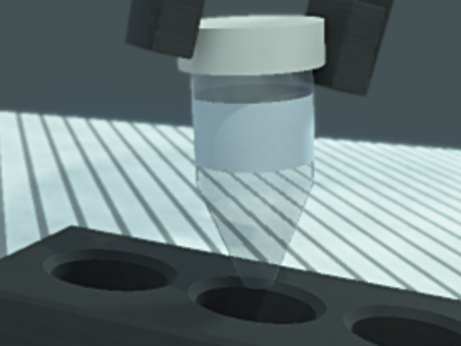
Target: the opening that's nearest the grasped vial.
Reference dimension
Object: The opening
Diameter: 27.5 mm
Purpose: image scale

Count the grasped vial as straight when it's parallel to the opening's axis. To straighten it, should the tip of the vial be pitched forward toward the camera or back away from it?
The tip should be pitched forward toward the camera.

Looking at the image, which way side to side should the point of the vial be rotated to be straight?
Left

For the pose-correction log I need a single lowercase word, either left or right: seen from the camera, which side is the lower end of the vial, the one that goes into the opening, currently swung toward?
right

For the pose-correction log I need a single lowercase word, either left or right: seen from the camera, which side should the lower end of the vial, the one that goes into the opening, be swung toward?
left
